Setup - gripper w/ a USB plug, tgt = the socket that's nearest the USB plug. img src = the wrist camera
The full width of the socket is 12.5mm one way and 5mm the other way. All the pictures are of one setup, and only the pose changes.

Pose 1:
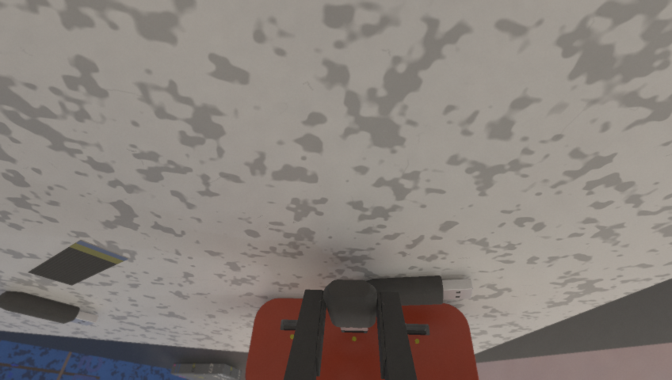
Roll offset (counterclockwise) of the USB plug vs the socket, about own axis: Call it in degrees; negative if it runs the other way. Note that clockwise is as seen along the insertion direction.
0

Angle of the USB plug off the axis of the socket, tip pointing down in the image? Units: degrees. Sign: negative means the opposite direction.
-1

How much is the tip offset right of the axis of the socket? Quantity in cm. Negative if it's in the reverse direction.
-0.02

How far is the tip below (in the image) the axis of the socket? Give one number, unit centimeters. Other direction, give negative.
+0.22

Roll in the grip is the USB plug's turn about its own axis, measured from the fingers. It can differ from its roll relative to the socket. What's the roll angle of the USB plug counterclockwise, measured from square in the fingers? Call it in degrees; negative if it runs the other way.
0

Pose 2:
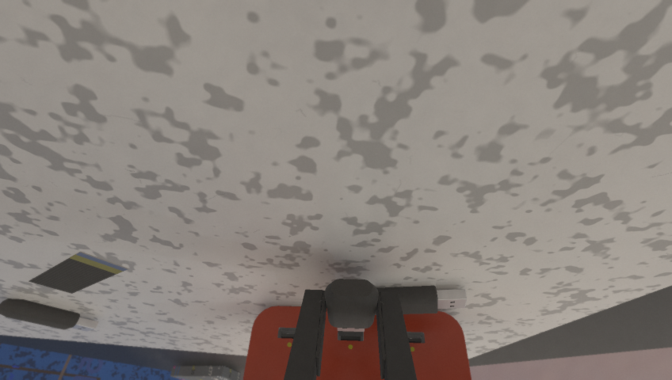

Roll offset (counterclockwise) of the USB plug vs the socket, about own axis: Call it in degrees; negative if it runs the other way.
0

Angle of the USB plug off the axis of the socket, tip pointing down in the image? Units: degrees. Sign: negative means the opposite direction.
0

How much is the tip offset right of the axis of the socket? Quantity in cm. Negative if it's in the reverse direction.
0.00

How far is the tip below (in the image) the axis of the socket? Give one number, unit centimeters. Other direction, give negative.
0.00

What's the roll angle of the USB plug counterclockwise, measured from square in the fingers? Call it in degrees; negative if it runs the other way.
0

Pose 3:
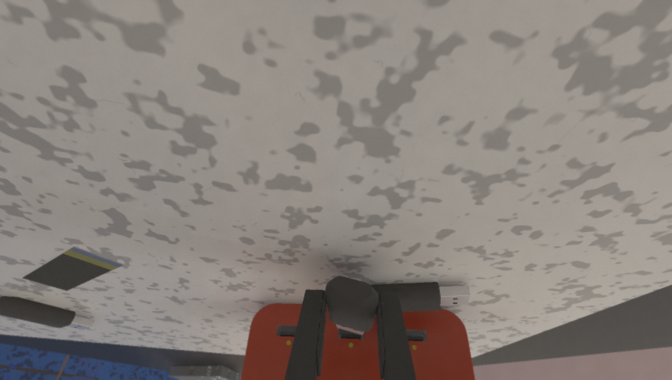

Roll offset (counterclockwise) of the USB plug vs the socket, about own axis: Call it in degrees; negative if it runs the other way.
-14

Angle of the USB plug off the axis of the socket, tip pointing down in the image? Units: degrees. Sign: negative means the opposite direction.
0

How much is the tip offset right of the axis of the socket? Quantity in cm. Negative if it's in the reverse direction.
-0.02

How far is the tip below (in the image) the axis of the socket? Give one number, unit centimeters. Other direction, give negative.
0.00

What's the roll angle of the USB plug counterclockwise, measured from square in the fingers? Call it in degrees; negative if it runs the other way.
-14

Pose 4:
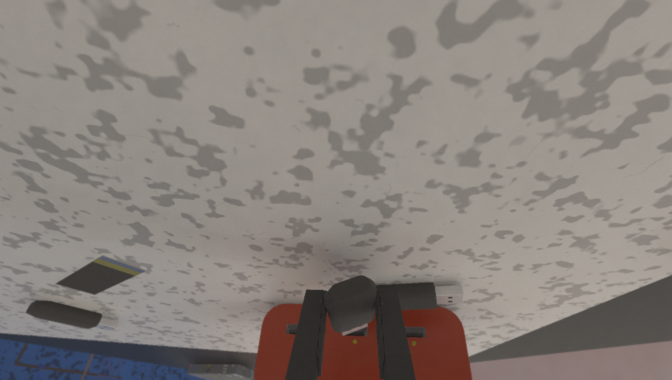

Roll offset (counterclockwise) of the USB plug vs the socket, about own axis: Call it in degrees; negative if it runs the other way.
+21

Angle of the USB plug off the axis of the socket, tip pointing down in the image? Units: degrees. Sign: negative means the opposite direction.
0

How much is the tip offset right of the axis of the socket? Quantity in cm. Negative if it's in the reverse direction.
-0.02

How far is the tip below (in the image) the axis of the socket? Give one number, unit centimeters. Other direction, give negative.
+0.41

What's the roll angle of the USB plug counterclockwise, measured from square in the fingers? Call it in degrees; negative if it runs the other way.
+21

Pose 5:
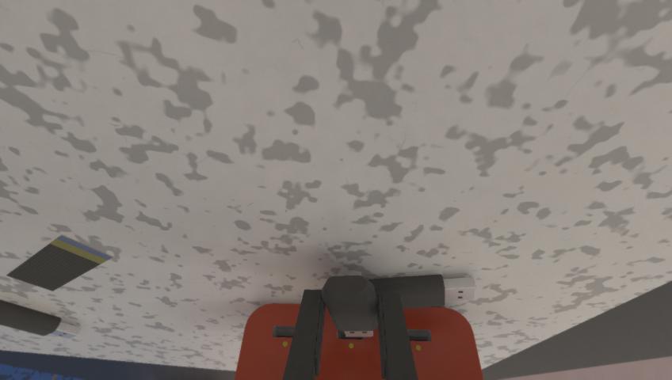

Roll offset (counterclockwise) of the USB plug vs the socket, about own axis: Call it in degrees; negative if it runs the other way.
0

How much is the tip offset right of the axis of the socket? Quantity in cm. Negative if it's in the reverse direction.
+0.37

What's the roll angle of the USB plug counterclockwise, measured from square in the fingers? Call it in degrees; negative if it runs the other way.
0
